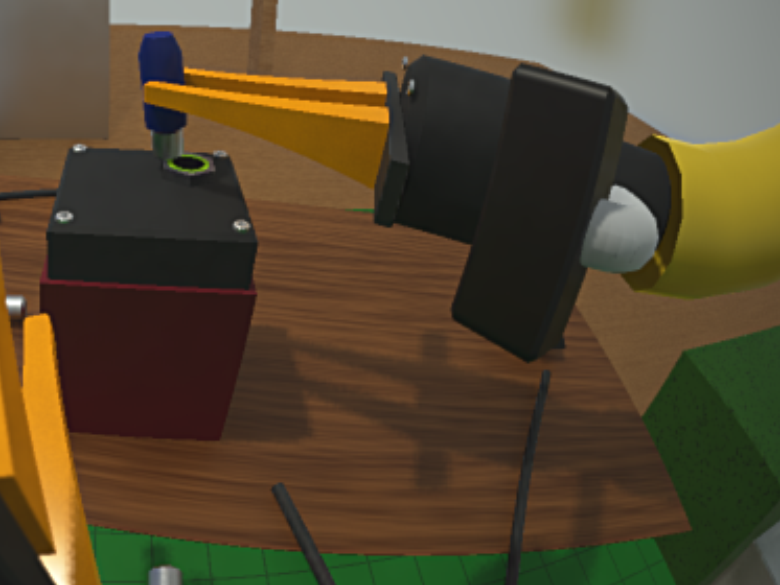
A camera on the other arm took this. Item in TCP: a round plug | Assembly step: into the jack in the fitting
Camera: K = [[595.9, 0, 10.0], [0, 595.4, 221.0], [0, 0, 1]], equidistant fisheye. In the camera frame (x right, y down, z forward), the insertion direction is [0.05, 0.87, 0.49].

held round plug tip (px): [168, 156]
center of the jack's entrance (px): [188, 162]
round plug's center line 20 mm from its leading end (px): [165, 109]
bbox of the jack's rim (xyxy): [171, 156, 204, 169]
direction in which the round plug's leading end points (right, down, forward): [0.18, 0.86, 0.48]
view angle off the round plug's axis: 66°
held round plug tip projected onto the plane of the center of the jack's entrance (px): [168, 157]
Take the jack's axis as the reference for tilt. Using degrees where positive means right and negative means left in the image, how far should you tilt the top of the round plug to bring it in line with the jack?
7°
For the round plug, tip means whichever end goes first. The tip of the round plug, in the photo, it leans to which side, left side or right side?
right
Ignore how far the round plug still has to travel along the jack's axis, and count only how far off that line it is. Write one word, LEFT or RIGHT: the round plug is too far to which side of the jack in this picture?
LEFT
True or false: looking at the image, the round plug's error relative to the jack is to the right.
False
